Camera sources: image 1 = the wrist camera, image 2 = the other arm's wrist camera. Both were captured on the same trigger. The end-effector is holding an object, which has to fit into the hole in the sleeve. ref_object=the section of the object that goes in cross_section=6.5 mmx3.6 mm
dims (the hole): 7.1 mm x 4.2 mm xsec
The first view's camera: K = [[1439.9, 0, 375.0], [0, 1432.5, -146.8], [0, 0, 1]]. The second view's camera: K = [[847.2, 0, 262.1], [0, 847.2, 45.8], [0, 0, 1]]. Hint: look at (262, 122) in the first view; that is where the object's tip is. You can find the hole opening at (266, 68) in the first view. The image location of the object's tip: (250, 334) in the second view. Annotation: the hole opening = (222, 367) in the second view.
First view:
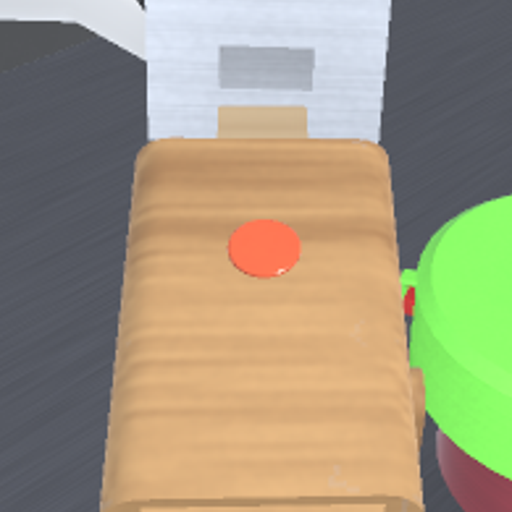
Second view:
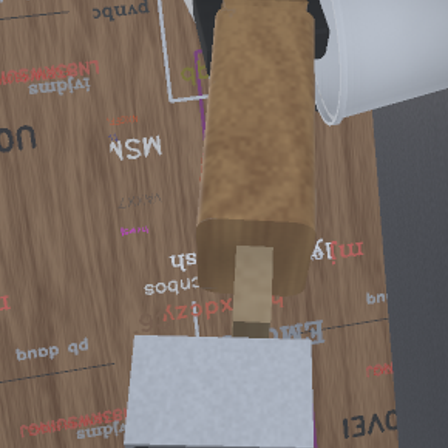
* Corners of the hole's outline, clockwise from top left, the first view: (219, 45), (314, 48), (311, 91), (218, 88)
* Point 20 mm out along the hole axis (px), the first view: (254, 270)
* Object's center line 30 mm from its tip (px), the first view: (261, 488)
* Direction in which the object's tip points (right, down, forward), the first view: [-0.06, -0.54, 0.84]
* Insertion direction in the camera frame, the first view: [-0.03, -0.52, 0.85]
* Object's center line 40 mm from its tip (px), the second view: (263, 18)
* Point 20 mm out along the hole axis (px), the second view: (229, 177)
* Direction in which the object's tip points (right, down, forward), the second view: [-0.03, 0.78, -0.63]
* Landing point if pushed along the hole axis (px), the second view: (249, 368)
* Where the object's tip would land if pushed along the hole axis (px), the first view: (263, 94)
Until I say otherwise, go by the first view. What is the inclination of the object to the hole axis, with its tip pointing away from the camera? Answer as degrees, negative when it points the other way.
-1.4
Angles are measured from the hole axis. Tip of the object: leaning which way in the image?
Left
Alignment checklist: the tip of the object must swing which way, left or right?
right
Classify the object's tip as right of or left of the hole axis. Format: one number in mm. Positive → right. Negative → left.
-0.1
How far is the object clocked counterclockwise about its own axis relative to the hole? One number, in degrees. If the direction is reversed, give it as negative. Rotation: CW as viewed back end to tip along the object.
-0.3
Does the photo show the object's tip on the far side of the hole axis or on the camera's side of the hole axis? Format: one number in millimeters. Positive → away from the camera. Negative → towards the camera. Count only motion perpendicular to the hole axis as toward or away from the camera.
2.6
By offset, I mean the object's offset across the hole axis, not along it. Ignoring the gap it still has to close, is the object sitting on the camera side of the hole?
No
